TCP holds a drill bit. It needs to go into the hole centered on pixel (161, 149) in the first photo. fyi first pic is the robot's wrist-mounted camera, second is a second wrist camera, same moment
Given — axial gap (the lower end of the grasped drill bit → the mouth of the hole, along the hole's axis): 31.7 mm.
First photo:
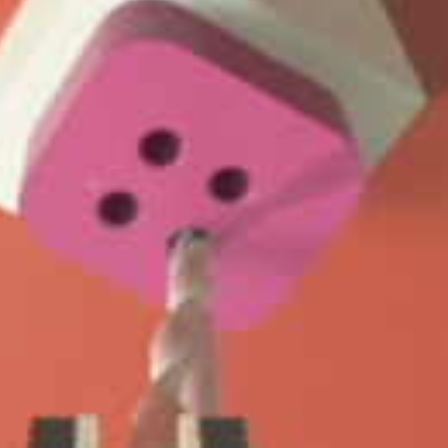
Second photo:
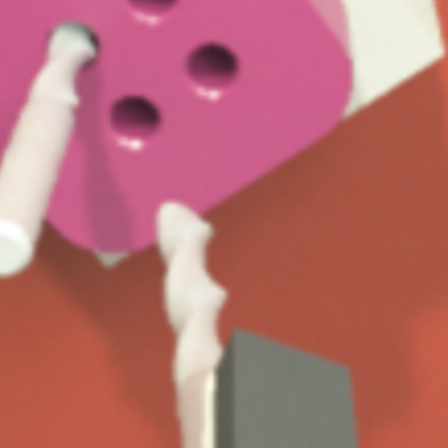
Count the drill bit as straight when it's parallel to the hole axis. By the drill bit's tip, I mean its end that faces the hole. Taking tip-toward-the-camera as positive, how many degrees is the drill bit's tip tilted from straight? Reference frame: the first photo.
-6 degrees
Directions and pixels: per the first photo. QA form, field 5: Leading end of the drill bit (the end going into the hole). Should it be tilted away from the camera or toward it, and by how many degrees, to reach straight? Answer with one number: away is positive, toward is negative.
-6°
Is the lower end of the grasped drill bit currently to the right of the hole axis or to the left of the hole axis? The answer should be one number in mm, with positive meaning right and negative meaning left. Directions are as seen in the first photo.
5
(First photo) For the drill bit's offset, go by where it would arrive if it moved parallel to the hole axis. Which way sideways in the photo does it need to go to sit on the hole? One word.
left
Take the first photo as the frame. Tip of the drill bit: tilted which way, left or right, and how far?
8° to the right
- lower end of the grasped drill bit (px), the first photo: (199, 256)
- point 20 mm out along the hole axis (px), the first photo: (164, 214)
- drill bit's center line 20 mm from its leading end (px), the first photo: (182, 332)
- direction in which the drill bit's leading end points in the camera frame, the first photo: [0.15, -0.37, 0.92]
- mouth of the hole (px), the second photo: (211, 69)
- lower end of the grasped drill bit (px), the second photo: (183, 220)
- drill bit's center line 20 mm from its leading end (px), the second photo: (196, 301)
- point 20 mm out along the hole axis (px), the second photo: (202, 138)
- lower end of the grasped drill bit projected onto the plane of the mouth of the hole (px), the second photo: (201, 100)
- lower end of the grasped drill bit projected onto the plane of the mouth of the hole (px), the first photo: (191, 147)
